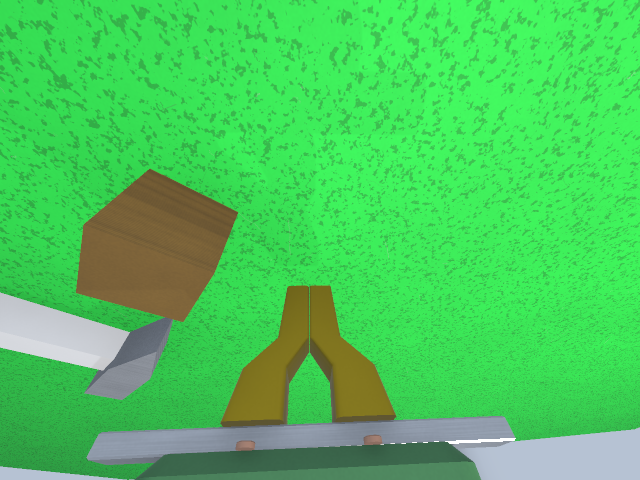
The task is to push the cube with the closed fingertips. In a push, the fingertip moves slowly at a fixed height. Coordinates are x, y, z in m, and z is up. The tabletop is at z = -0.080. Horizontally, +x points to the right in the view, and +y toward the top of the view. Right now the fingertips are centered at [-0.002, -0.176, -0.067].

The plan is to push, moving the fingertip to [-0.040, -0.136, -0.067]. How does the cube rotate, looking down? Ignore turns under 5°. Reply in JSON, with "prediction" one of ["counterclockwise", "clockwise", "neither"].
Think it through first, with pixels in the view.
The push goes from [309, 295] to [199, 231].
In the view, it goes mostly left.
The center of mass is at [167, 247]. Projected to the push's height, it's at [171, 241].
The push's line passes above the center of mass.
Pushing left, above the center of mass, turns it counterclockwise.
Answer: {"prediction": "counterclockwise"}

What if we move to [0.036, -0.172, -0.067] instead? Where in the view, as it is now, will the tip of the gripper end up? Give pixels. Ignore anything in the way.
[391, 288]

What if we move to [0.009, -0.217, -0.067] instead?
[329, 338]
